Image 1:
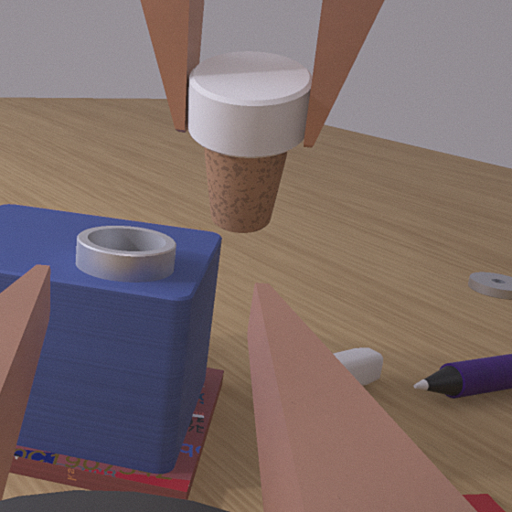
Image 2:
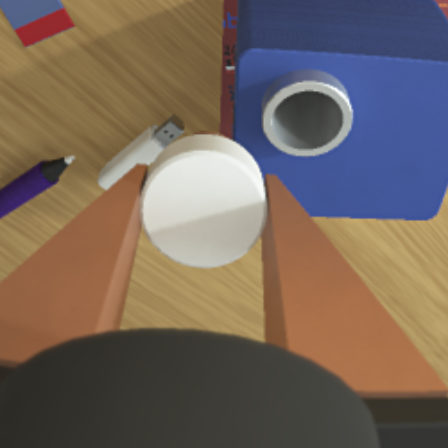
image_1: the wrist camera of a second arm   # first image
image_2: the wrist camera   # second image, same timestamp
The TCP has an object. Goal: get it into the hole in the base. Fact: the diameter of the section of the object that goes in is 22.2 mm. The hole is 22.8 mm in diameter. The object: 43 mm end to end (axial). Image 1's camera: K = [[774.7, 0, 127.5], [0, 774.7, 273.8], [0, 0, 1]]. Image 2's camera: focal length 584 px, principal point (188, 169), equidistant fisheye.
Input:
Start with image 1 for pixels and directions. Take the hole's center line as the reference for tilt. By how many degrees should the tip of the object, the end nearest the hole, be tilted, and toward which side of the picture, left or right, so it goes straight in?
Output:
4° to the left
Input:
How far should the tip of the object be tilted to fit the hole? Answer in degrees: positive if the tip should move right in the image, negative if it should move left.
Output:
-4°
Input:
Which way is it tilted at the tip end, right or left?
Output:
right
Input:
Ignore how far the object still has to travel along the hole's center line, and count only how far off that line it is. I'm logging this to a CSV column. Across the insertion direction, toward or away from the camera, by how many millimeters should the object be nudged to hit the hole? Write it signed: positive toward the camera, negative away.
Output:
4.1
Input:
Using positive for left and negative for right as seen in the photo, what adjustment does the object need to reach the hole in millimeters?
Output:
+32.0 mm
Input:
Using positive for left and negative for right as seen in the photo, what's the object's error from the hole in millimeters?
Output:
-32.0 mm
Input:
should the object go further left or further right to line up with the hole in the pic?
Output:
further left
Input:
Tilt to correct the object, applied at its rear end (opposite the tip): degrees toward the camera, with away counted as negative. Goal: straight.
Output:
-20°
